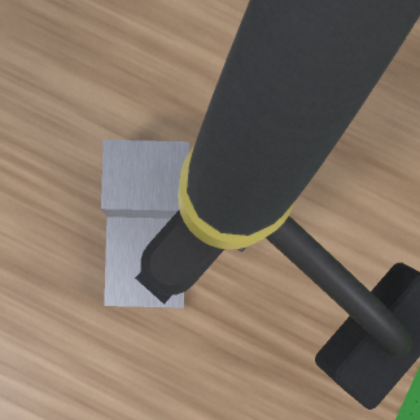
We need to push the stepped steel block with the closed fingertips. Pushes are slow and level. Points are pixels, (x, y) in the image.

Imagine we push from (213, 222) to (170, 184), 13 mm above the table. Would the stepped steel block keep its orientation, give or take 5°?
No.
